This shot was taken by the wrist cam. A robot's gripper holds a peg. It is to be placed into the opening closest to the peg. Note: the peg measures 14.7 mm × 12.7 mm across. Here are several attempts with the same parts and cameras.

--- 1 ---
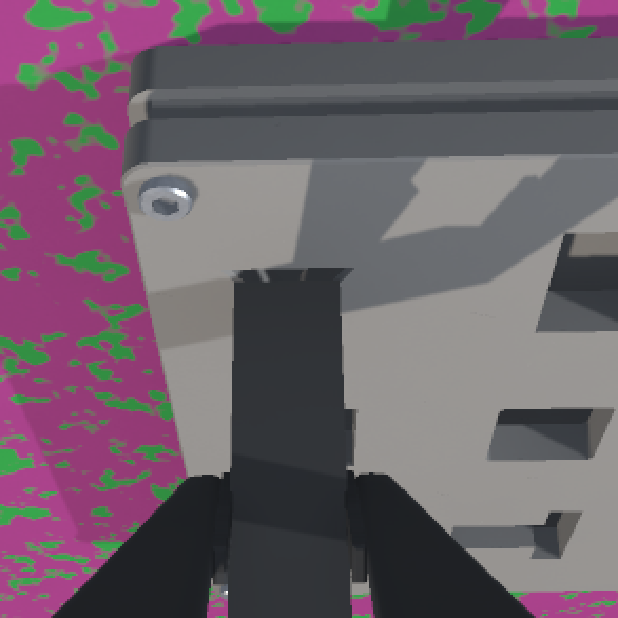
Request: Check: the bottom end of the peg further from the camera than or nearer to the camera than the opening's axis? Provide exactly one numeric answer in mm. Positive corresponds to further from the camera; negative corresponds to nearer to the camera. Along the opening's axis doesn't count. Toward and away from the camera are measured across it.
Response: 0
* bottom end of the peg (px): [287, 298]
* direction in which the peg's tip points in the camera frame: [-0.01, -0.86, 0.50]

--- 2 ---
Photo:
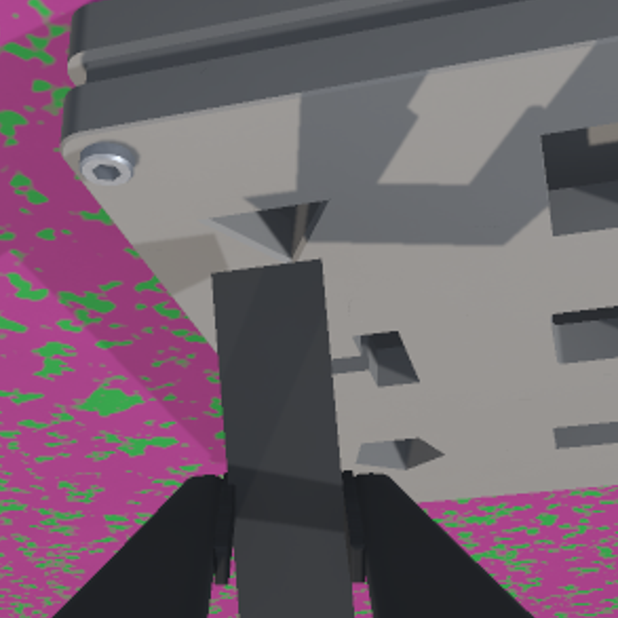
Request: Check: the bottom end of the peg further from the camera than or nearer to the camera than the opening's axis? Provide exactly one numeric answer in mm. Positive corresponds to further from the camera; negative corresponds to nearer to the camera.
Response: -3
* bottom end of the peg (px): [273, 272]
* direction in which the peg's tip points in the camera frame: [-0.09, -0.99, 0.11]

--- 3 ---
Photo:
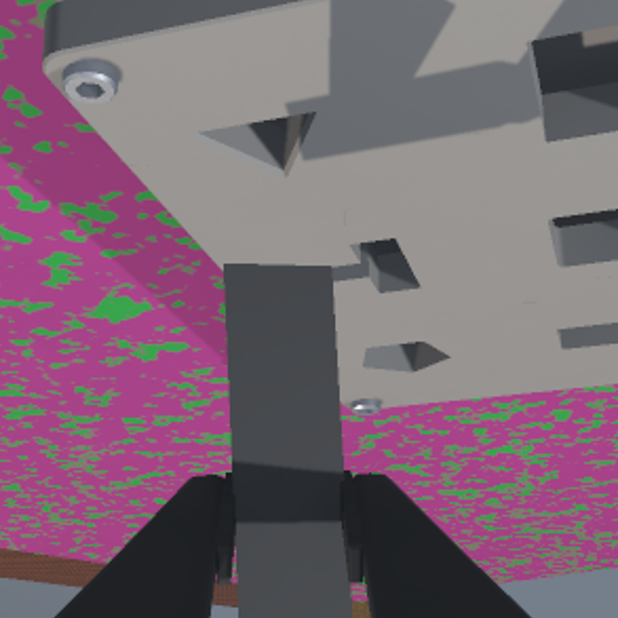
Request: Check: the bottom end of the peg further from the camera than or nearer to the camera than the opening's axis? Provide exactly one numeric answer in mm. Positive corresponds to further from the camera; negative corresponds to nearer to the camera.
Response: +2
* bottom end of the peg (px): [269, 273]
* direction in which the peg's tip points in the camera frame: [-0.05, -0.98, 0.17]

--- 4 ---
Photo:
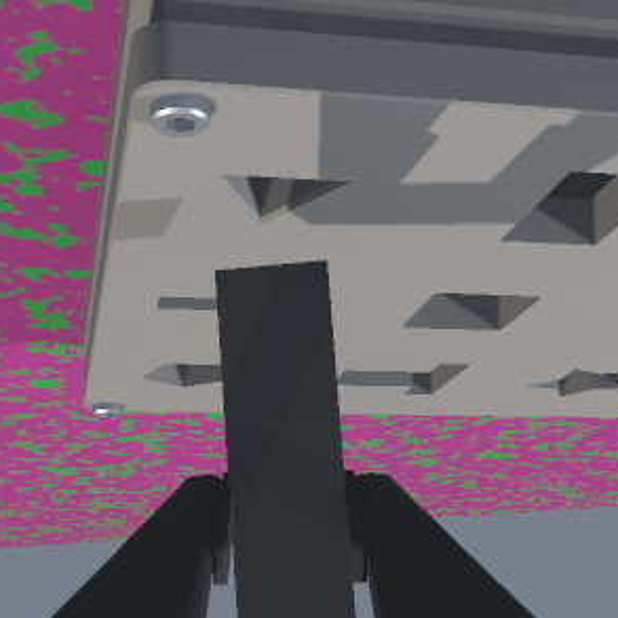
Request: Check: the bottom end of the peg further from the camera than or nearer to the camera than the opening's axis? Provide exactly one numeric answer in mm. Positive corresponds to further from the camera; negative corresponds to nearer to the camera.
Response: +3
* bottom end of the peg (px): [274, 273]
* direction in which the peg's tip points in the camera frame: [-0.07, -0.99, 0.15]

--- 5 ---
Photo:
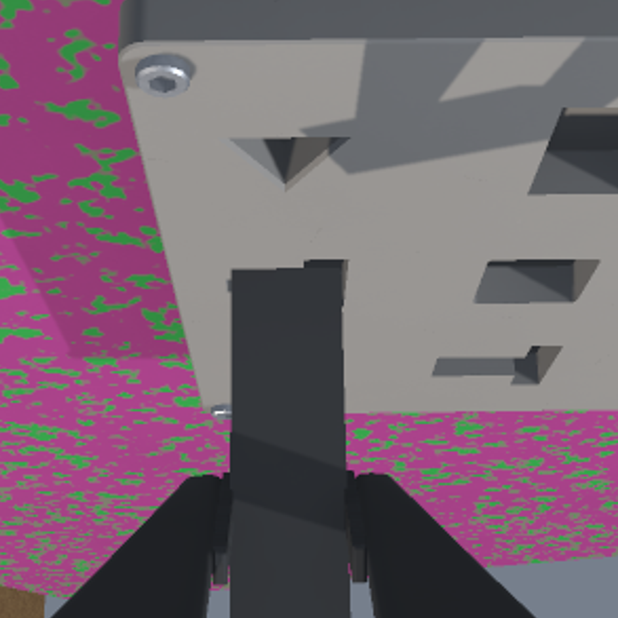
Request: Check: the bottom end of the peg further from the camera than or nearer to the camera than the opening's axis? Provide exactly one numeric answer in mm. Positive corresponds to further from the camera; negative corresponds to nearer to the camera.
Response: 0
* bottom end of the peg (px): [286, 281]
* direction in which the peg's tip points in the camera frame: [-0.01, -0.95, 0.31]

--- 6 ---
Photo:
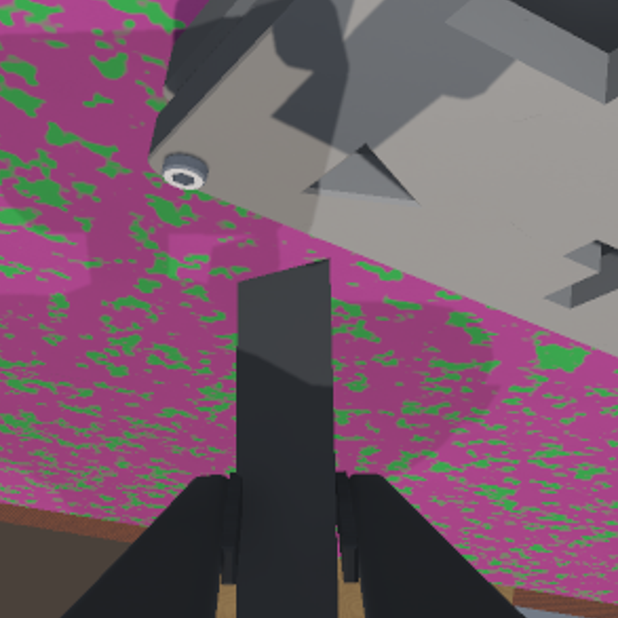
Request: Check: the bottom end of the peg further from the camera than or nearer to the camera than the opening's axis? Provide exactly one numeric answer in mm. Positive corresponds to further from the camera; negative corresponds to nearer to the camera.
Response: -4
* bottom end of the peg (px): [298, 280]
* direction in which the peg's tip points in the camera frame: [-0.01, -0.95, 0.31]
